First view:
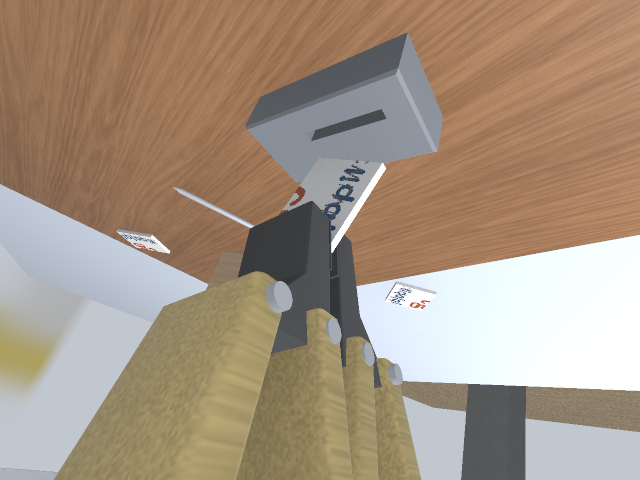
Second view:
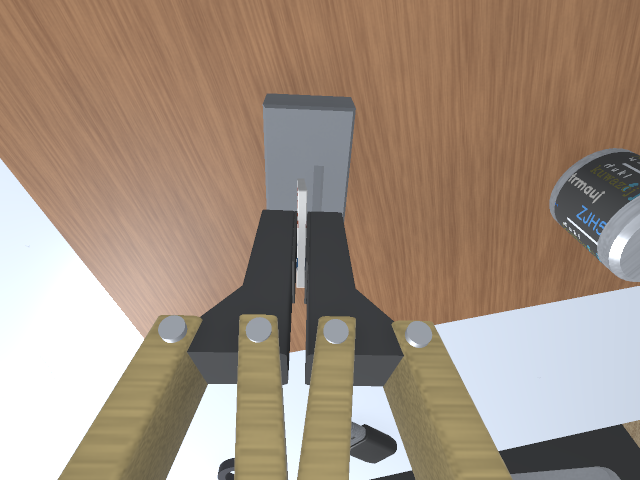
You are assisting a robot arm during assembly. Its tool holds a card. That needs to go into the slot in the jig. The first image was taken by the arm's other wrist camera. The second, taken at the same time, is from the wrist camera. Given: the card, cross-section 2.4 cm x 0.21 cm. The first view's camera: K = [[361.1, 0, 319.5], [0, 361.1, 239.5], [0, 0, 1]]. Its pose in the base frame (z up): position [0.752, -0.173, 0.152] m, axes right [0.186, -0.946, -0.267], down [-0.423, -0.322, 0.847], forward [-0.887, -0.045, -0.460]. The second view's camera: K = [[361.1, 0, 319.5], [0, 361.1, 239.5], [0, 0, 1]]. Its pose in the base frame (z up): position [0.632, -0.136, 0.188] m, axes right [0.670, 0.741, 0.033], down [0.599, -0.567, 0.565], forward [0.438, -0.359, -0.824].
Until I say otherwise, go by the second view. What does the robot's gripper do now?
Tilt the card's back end 20 degrees away from the camera, pivoting on its leading end. Shift the card 5.8 mm right and 1.1 mm towards the camera. Then push it straight in.
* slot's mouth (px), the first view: (343,126)
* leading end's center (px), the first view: (350,161)
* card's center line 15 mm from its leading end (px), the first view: (321,204)
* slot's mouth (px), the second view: (317,200)
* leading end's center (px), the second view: (300,215)
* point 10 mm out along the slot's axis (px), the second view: (318,215)
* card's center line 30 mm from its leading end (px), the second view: (301,238)
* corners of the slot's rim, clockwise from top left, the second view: (314,165), (324,165), (320,231), (311,231)
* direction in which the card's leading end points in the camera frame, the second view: [-0.06, -0.25, 0.97]
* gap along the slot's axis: 8.4 mm
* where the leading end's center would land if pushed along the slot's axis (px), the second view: (300,203)
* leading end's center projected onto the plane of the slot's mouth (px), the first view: (357,139)

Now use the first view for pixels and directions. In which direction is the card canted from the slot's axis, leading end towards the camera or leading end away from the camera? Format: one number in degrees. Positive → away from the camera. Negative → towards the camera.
-13

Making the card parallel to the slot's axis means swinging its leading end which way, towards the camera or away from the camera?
away
